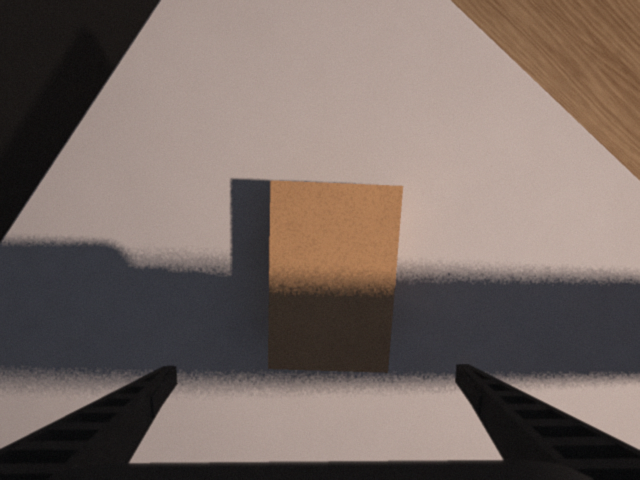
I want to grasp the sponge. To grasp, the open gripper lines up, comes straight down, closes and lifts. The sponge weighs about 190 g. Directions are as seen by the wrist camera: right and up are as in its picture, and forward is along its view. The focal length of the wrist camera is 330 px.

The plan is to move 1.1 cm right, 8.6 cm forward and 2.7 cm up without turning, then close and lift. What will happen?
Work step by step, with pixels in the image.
Open fingertips: [257, 272] and [416, 272]
Their height above the table: 1.5 cm
Way in: clear.
The fingers overlap it by 1.6 cm from their tips.
Width at the pads: 7.0 cm
Once gripped, the pads press on it head-on.
Weight: about 190 g
Center of mass: [331, 274], 0.1 cm horizontally from the middle of where it's gripped
The pads can hold that.
Answer: It's held firmly, and lifts cleanly.
